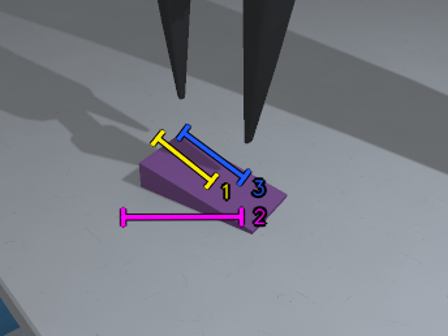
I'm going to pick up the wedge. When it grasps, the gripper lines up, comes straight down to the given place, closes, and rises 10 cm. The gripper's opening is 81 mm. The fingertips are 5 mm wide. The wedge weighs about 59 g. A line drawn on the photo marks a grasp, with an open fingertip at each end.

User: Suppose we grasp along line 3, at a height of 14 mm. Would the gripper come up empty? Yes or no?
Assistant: Yes
